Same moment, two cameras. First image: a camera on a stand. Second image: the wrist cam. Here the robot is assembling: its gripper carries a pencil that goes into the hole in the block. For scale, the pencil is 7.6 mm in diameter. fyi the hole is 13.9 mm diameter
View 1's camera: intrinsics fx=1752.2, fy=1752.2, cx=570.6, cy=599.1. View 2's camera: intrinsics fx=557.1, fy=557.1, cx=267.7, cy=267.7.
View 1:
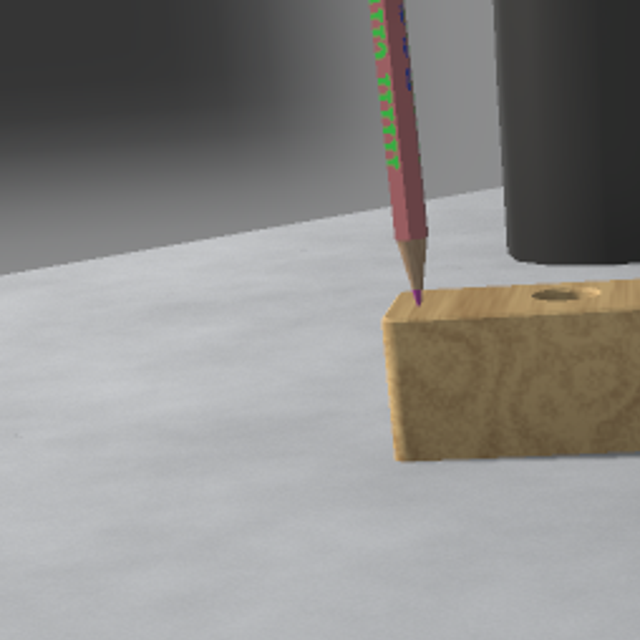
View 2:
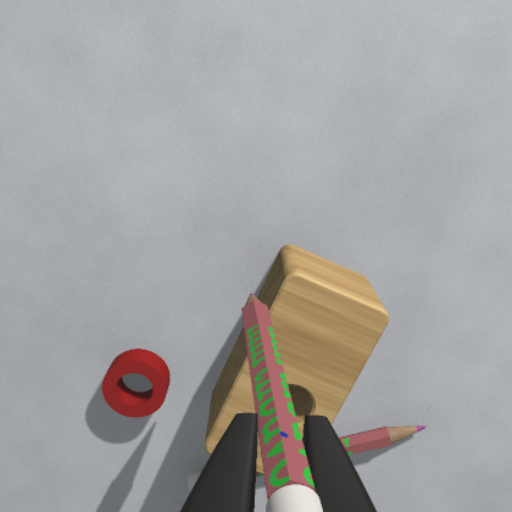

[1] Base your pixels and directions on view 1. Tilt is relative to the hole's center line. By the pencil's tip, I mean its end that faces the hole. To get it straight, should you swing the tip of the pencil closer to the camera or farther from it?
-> farther
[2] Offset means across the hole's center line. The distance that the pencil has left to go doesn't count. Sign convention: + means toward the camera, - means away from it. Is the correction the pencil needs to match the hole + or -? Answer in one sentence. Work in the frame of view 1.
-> The correction is -.
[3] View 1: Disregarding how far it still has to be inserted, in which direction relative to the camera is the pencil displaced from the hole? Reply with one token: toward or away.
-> toward
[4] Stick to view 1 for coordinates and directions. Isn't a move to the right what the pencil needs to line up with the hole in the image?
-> Yes
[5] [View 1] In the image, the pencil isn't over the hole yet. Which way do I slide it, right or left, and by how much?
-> Right, 32 mm
